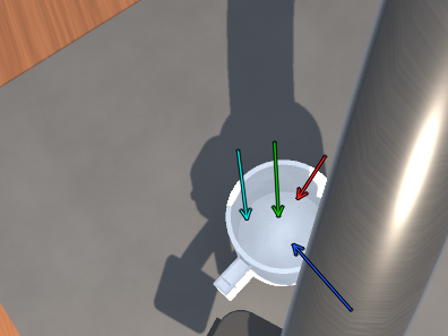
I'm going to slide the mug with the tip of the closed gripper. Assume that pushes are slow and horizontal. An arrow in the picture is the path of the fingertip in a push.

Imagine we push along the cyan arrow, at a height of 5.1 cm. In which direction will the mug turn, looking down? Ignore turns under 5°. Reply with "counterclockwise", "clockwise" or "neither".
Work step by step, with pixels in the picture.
The push goes from (238, 150) to (246, 218).
In the picture, it goes mostly down.
The center of mass is at (278, 234).
The push's line passes left of the center of mass.
Pushing down, left of the center of mass, turns it counterclockwise.
Answer: counterclockwise
